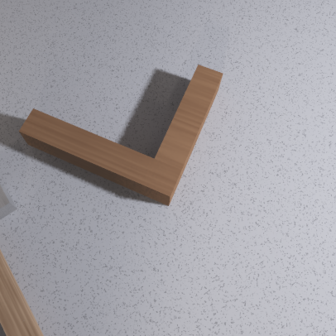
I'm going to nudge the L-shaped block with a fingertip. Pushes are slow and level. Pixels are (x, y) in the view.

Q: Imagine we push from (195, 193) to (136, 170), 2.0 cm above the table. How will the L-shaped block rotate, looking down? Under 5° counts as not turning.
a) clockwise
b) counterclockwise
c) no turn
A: a
